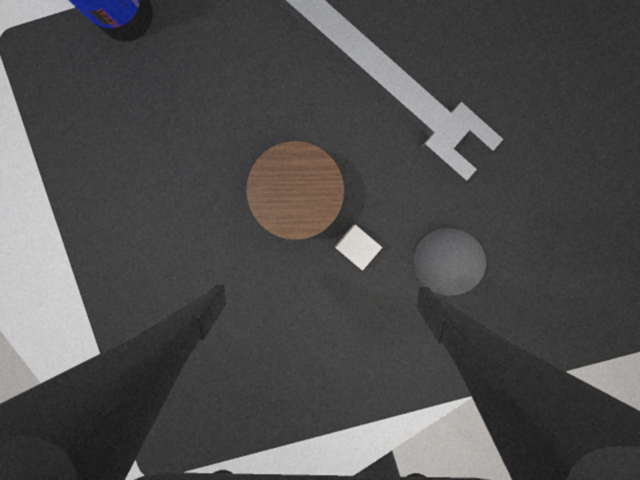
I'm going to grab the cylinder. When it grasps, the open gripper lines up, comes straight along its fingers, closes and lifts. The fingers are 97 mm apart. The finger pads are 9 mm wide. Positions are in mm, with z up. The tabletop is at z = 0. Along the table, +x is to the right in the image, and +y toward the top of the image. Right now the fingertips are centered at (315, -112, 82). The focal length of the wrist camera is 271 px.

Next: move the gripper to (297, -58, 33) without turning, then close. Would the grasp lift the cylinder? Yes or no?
No
